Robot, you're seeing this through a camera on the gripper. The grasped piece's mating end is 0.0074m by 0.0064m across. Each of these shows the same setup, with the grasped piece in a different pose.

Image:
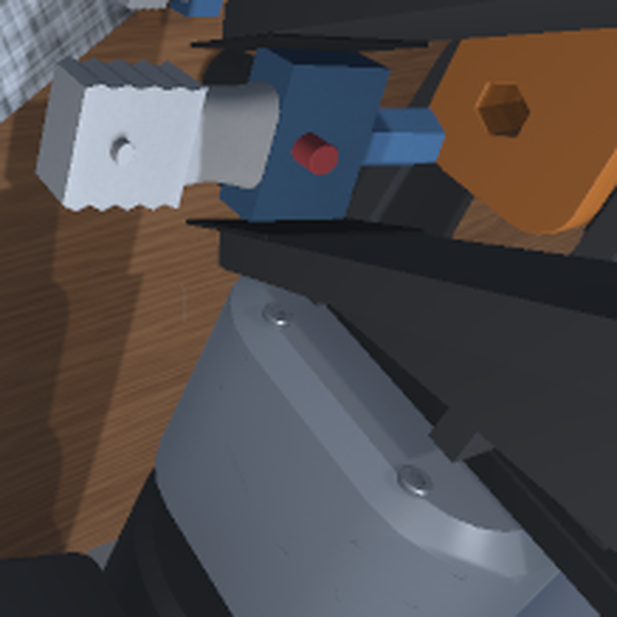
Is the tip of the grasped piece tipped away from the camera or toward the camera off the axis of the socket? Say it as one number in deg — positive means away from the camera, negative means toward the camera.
-4
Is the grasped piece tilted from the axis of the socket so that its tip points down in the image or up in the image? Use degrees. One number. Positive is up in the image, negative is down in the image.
-8

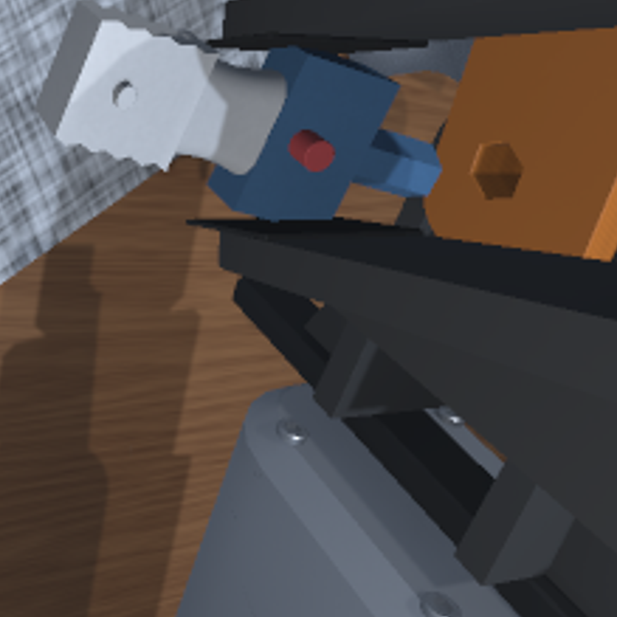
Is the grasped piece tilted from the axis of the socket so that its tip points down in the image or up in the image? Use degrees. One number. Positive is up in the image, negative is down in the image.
-13

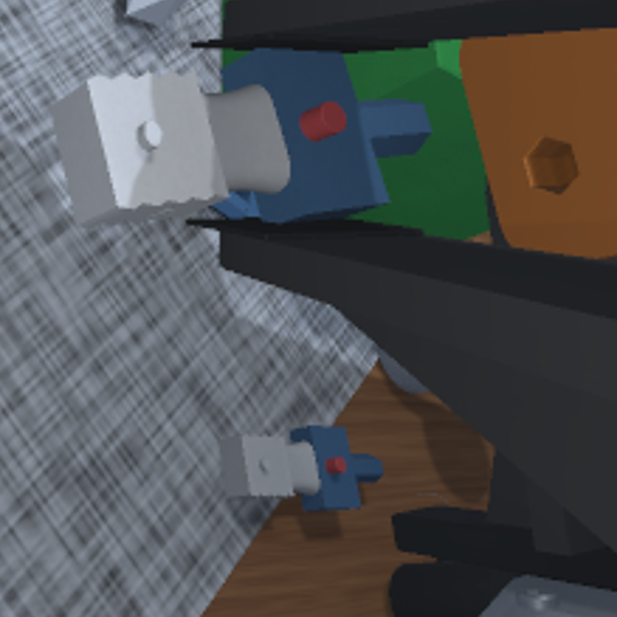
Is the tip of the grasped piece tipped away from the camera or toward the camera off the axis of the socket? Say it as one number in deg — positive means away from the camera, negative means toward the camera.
5
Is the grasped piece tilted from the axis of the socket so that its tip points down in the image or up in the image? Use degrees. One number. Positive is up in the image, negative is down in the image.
3

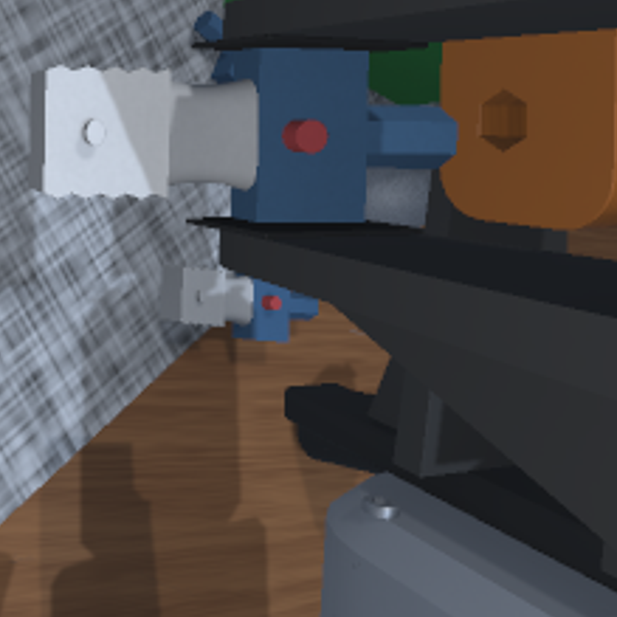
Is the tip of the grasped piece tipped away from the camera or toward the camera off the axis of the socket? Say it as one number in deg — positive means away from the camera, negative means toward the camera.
-11
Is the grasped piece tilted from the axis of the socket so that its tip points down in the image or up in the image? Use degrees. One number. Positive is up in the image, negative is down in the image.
0

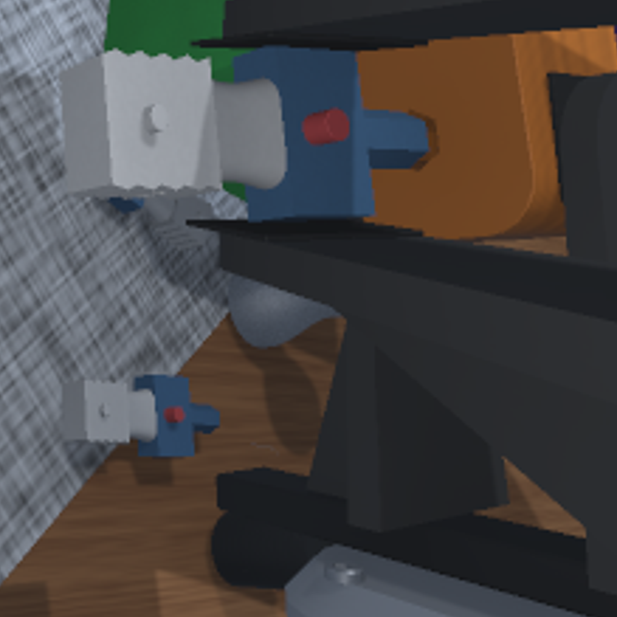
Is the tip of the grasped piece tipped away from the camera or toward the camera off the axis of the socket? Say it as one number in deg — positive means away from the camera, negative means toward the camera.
0
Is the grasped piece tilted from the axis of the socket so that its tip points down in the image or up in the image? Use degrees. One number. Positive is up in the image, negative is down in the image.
0

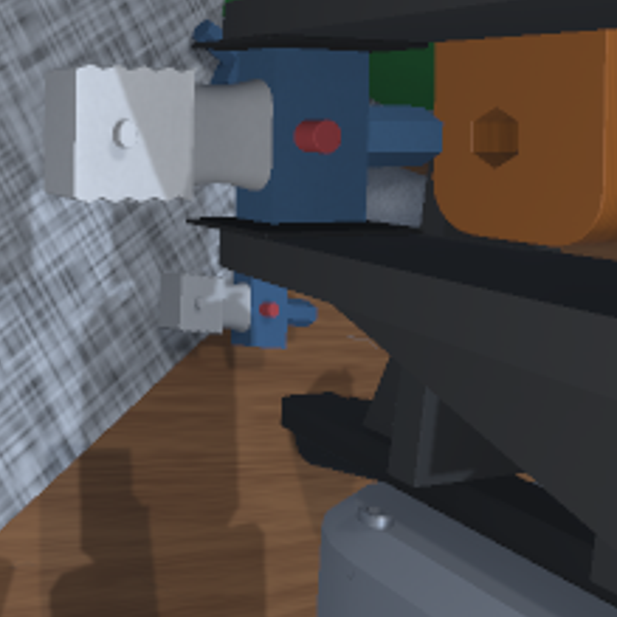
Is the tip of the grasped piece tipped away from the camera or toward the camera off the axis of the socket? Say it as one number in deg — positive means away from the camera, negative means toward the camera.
0
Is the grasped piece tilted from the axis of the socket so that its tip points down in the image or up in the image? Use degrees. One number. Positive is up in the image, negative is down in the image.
0

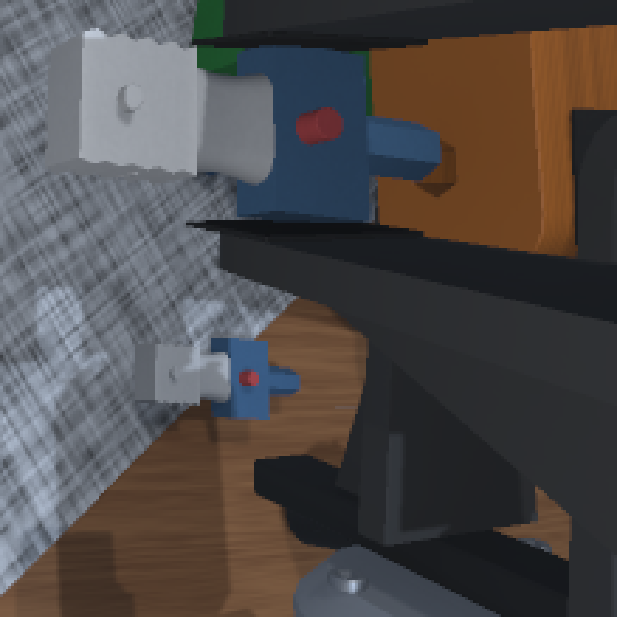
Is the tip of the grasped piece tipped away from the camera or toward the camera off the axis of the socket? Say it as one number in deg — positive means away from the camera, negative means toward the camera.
1
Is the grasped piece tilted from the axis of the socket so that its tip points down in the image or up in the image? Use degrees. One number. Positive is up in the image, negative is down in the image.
-6

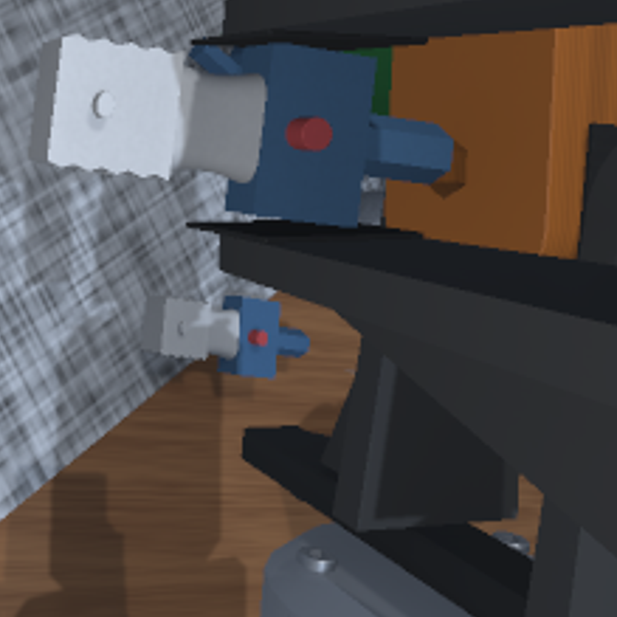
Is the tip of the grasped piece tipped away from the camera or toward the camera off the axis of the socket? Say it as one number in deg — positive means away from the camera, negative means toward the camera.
-5
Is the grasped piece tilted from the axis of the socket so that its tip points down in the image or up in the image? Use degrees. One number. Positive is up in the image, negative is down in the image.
-4
